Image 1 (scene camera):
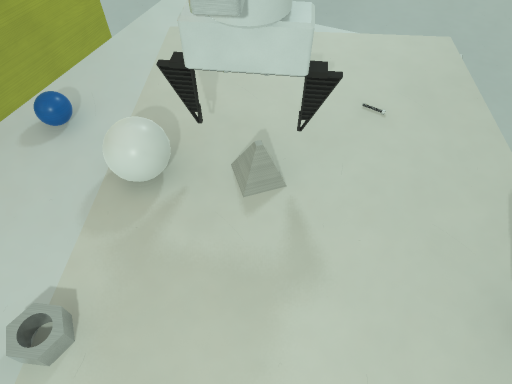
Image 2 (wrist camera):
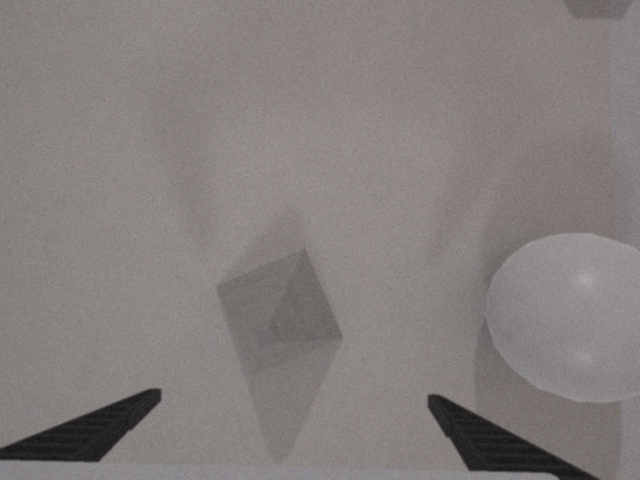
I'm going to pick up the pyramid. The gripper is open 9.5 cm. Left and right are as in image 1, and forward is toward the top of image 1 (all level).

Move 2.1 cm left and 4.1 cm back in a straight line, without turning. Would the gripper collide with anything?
No.
